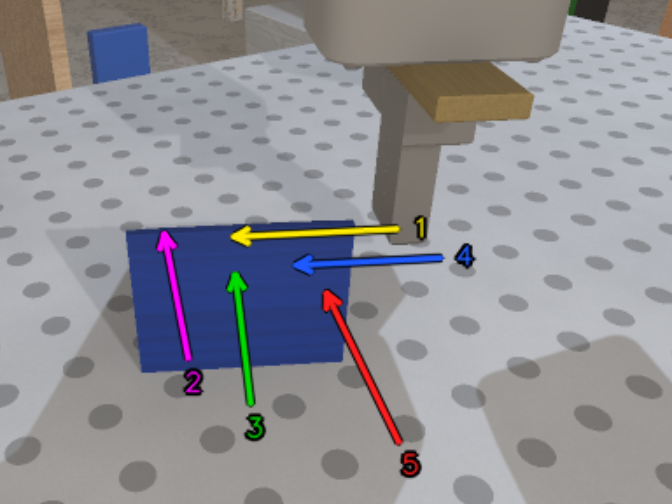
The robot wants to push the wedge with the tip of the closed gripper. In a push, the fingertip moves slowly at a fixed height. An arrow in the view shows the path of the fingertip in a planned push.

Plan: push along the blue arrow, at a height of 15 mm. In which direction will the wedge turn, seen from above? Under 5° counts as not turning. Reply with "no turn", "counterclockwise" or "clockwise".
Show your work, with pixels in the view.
The push goes from (440, 258) to (296, 265).
In the view, it goes mostly left.
The center of mass is at (235, 269).
The push's line passes through the center of mass.
Pushing left, through the center of mass, slides it with almost no turn.
Answer: no turn
